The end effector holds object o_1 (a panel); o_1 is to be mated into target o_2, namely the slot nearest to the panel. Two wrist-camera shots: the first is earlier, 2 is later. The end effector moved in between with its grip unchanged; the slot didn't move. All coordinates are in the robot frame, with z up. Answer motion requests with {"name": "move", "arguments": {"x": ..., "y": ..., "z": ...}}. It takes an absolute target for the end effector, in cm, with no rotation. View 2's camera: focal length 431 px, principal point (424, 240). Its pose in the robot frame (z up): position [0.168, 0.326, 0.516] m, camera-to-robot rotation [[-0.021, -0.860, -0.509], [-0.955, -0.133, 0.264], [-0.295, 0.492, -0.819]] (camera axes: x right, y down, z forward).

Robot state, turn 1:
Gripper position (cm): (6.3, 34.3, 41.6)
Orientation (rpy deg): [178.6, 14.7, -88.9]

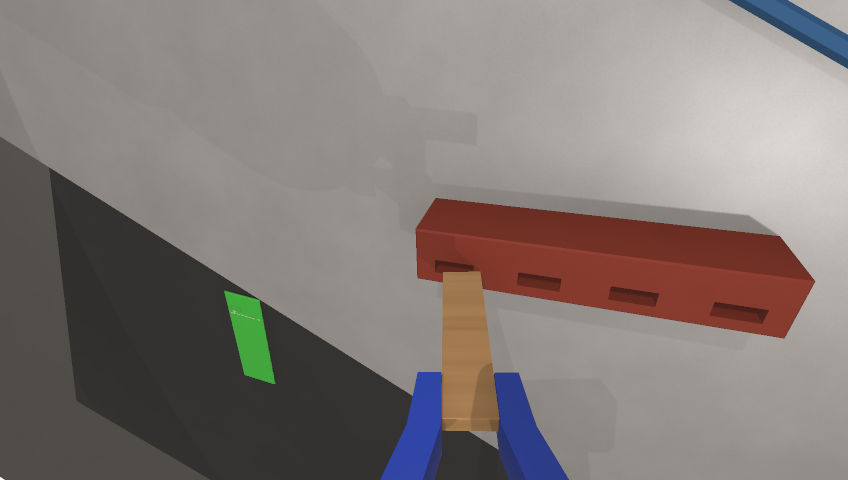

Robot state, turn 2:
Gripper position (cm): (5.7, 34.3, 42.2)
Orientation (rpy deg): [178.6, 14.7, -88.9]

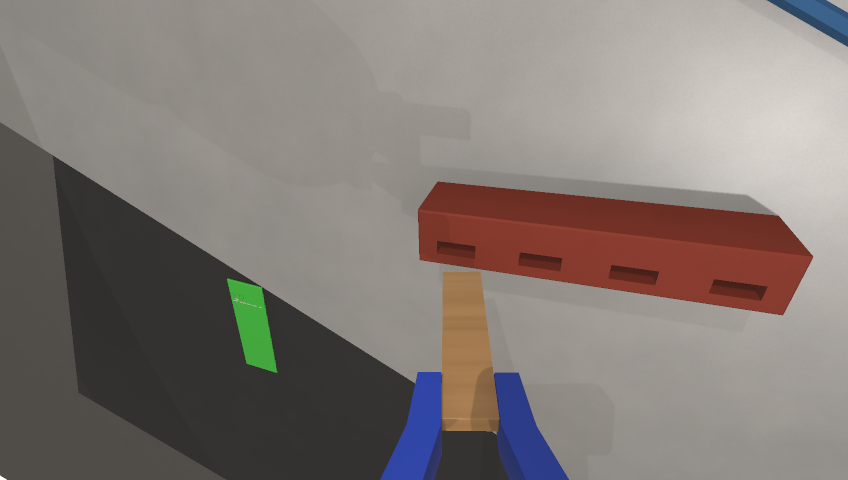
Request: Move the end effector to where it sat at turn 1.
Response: {"name": "move", "arguments": {"x": 6.3, "y": 34.3, "z": 41.6}}

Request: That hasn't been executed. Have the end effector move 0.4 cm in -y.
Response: {"name": "move", "arguments": {"x": 5.7, "y": 33.9, "z": 42.2}}
